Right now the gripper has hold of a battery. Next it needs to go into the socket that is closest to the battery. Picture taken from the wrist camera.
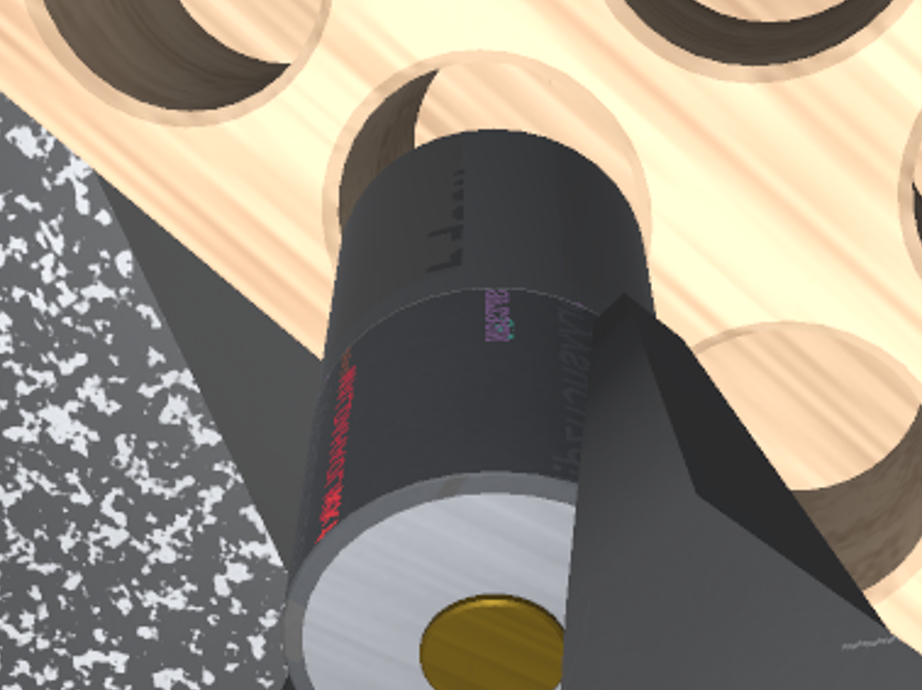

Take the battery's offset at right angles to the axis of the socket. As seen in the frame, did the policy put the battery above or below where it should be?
Below
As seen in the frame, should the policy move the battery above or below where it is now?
Above
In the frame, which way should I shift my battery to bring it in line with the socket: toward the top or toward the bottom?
top
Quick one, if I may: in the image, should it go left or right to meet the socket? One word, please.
left
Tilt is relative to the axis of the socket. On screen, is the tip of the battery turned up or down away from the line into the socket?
up
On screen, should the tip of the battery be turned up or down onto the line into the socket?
down
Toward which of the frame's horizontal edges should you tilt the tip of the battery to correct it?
Toward the bottom edge
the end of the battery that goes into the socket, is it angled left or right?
left
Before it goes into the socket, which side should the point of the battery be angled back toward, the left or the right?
It should be angled back toward the right.
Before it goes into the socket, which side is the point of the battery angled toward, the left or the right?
It's angled toward the left.
